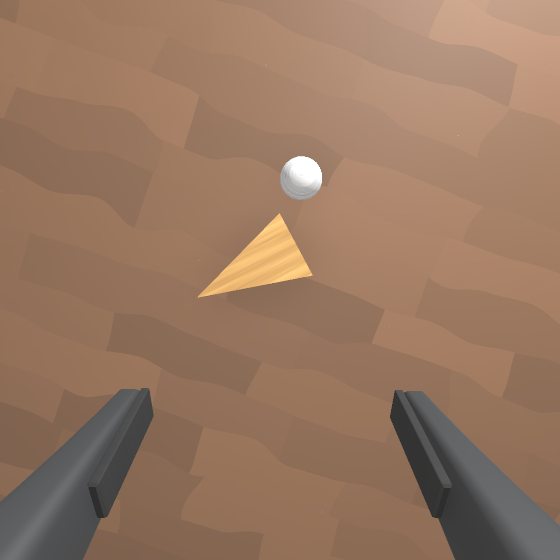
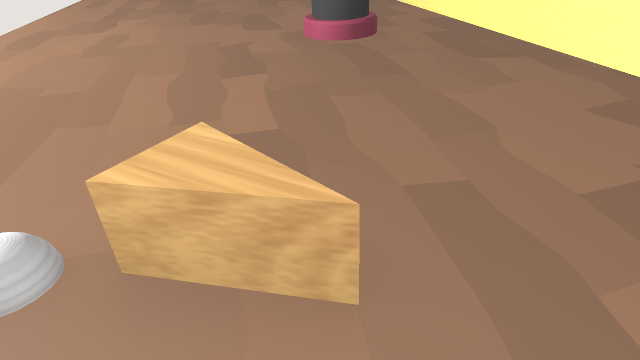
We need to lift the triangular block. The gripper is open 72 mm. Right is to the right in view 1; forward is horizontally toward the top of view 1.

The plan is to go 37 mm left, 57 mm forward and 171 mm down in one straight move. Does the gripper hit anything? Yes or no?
Yes
